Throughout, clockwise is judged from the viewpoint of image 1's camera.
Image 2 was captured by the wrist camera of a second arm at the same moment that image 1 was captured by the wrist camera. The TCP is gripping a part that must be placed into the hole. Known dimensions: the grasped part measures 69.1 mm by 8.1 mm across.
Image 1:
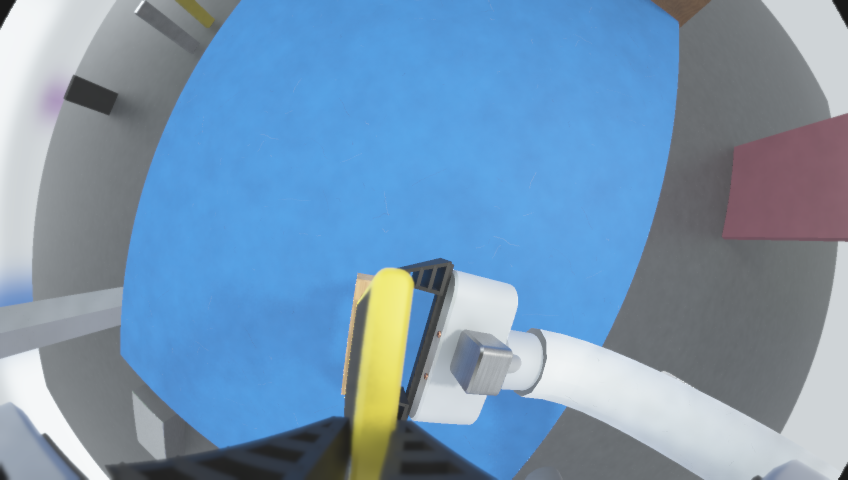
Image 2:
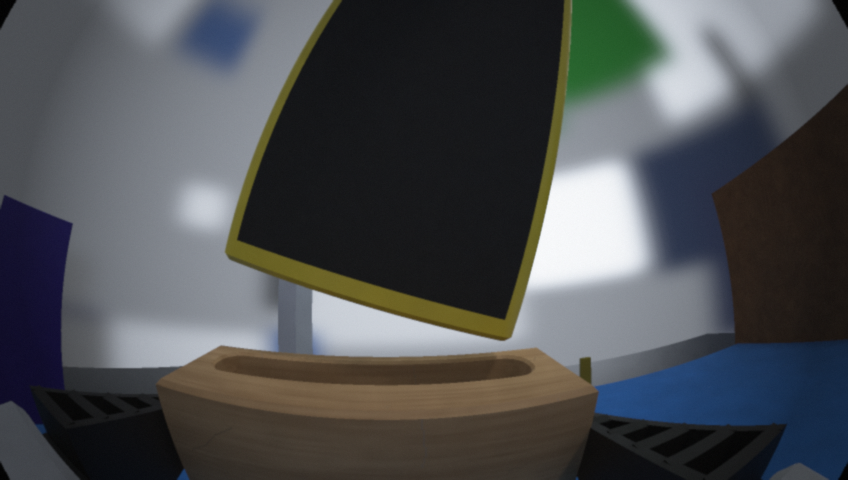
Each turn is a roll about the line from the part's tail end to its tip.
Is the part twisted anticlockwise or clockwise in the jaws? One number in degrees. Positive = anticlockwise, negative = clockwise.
-8
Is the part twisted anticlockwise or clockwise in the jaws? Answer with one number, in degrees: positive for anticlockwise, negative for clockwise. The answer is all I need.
-8
